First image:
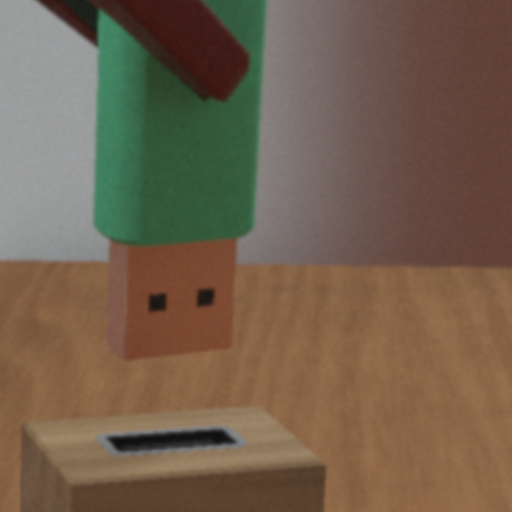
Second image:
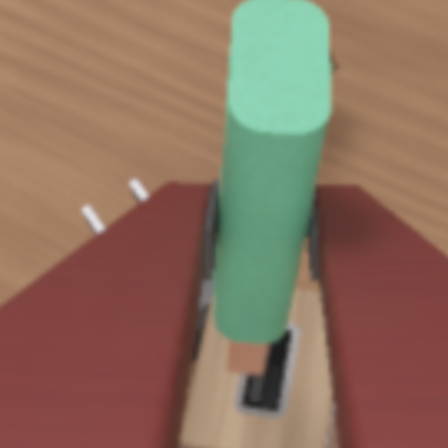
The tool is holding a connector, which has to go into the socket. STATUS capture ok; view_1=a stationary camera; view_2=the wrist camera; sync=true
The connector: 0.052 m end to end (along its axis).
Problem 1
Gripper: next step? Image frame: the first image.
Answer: Tilt the connector's rear end 2° to the far side, pivoting on its leading end. Twist it 9° clockwise, as seen from its rear end. Move the connector 0.6 mm right and 3.1 mm to the near side. Then guide it straight in.
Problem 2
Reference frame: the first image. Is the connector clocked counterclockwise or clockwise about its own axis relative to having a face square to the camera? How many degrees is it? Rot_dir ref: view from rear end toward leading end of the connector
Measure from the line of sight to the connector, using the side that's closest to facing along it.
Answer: counterclockwise, 28°
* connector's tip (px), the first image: [168, 348]
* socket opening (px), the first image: [171, 440]
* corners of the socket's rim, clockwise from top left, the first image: [104, 437], [222, 428], [239, 444], [118, 453]
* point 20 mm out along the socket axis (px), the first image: [178, 244]
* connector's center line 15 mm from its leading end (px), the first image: [175, 201]
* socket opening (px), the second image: [267, 367]
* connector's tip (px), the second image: [245, 331]
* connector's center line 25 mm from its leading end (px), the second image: [258, 227]
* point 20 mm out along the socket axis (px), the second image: [273, 294]
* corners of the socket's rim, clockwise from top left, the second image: [256, 323], [293, 329], [278, 413], [240, 406]
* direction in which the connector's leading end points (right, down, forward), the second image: [-0.09, 0.64, 0.76]
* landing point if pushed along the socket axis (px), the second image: [244, 360]
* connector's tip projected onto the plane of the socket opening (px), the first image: [166, 430]
